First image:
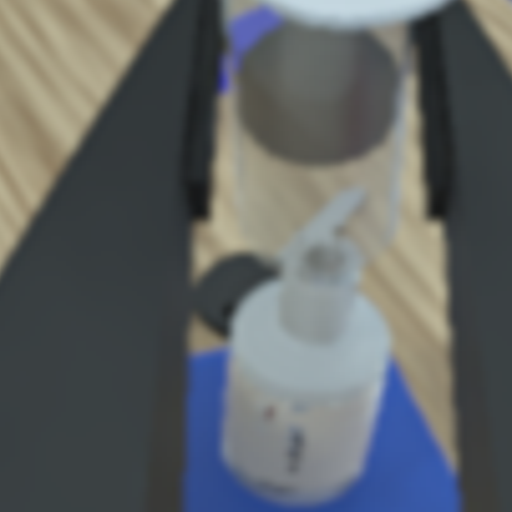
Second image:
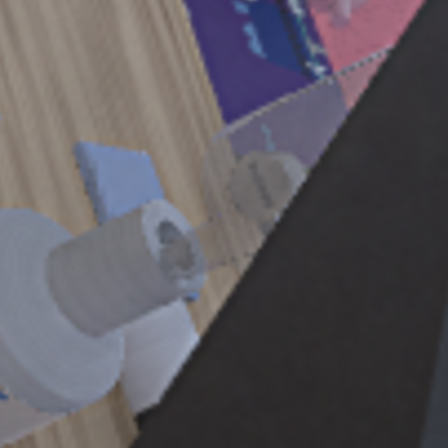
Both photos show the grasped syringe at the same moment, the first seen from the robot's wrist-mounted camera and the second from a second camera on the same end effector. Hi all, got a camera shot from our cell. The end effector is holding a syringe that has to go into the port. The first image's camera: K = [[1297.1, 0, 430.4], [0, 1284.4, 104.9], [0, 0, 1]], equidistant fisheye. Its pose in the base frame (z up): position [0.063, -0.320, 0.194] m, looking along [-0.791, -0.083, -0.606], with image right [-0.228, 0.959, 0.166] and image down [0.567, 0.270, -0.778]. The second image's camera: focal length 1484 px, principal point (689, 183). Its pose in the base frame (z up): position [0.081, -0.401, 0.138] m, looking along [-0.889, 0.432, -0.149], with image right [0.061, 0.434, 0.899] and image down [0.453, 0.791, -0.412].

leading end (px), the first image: (318, 275)
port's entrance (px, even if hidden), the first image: (323, 259)
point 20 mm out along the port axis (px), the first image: (339, 161)
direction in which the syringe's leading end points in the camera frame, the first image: [-0.07, 0.67, 0.74]
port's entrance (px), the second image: (175, 245)
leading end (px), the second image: (172, 262)
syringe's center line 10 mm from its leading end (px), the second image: (239, 232)
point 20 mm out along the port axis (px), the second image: (322, 174)
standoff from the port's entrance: 0.06 cm
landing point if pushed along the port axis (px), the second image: (168, 264)
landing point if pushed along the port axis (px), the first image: (317, 277)
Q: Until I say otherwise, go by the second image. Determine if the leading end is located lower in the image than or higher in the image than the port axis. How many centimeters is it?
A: 0.17 cm lower
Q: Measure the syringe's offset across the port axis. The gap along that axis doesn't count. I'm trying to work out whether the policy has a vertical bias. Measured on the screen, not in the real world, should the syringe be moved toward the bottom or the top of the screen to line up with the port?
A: Top
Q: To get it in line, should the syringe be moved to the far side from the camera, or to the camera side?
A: To the far side from the camera, 3.7 mm.
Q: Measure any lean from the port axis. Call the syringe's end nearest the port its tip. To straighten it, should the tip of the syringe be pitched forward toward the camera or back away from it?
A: The tip should be pitched forward toward the camera.
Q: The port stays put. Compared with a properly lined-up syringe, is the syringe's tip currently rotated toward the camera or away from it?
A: The tip is rotated 11.4° away from the camera.
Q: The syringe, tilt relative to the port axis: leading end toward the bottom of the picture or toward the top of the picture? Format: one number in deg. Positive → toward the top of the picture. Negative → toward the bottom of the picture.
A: 0.8
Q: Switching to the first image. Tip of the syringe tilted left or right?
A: Right
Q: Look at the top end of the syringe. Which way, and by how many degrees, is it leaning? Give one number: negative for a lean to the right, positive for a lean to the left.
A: +5.1°
